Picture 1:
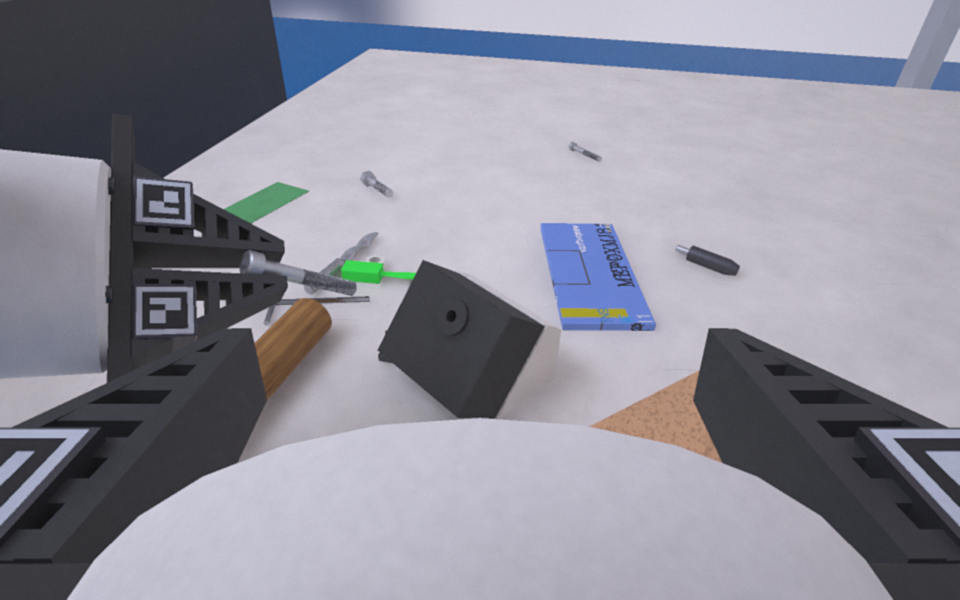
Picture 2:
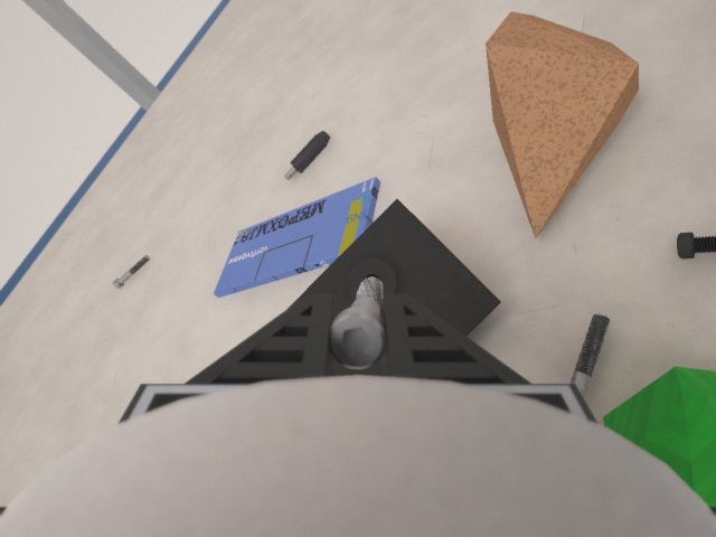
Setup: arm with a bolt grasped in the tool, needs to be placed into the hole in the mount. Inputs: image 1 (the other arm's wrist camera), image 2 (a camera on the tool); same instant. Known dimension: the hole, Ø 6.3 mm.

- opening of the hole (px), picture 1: (451, 316)
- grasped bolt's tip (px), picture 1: (353, 288)
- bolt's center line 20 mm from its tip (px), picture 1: (308, 278)
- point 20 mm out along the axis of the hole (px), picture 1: (425, 309)
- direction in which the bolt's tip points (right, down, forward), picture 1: [0.67, 0.19, 0.72]
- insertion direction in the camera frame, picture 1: [0.56, 0.18, 0.81]
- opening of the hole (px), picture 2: (372, 282)
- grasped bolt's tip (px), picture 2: (372, 288)
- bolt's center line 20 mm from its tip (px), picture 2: (366, 307)
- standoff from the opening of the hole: 0.0668 m
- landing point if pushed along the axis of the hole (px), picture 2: (371, 278)
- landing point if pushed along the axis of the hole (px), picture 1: (453, 315)

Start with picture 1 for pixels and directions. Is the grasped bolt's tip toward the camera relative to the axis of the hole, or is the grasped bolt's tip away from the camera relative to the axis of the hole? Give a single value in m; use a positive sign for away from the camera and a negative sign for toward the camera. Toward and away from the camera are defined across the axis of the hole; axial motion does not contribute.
-0.0013

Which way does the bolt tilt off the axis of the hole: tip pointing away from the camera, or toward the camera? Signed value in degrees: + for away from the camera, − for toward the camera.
-8.4

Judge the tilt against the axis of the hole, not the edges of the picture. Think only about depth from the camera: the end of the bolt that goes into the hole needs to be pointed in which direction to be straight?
Away from the camera

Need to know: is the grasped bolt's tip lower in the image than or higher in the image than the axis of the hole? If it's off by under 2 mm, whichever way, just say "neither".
neither

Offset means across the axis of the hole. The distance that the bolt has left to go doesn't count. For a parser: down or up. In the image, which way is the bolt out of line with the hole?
up

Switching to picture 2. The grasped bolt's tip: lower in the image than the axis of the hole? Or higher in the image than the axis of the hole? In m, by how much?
0.0015 m higher

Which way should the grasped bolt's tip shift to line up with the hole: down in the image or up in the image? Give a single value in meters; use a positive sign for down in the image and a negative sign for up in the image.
0.0015
